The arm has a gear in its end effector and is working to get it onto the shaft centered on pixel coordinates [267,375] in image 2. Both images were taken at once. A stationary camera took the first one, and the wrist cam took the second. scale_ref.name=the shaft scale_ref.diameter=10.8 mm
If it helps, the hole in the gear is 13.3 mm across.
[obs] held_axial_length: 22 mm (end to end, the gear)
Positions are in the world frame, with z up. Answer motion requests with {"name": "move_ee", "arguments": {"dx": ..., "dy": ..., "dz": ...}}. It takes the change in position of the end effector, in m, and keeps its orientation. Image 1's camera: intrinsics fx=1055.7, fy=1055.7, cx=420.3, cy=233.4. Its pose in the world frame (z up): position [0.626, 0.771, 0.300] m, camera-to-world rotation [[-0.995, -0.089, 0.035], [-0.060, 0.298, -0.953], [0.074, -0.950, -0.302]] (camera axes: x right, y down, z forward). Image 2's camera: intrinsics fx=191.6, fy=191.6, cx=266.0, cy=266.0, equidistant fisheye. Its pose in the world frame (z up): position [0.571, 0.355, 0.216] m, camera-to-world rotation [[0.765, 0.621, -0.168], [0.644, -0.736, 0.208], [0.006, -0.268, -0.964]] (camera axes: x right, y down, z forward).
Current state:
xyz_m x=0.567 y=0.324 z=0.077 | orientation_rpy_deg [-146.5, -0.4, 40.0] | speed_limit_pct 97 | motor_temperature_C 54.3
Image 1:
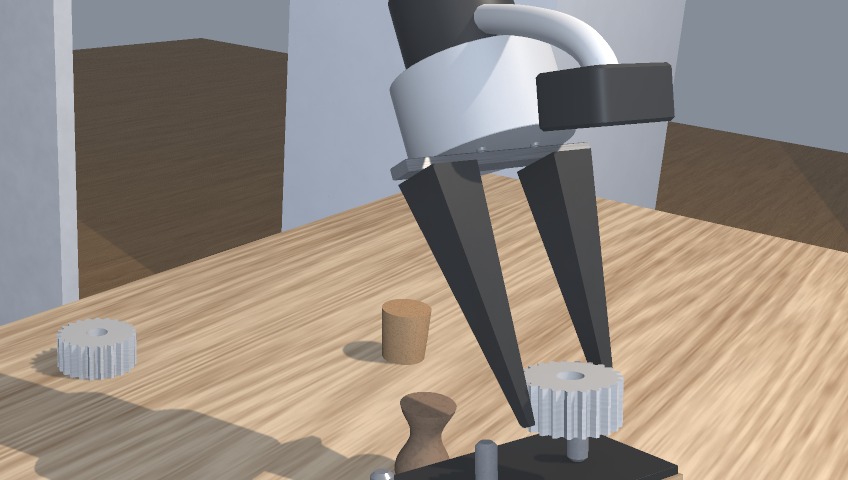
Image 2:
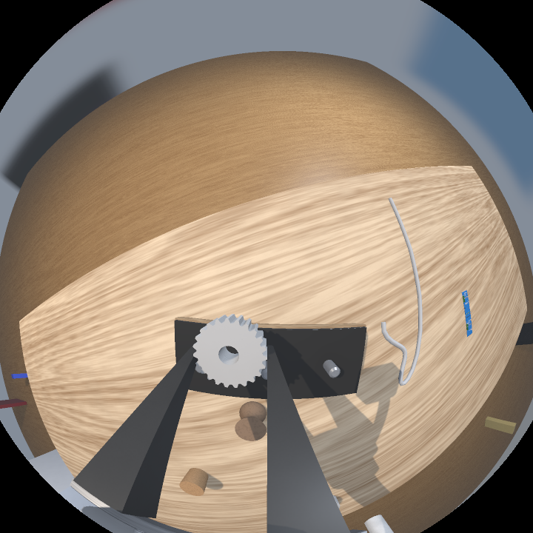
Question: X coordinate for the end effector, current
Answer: 0.567

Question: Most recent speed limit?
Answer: 97%

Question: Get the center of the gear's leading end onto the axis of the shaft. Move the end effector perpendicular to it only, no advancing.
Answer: {"name": "move_ee", "arguments": {"dx": 0.039, "dy": -0.007, "dz": -0.005}}
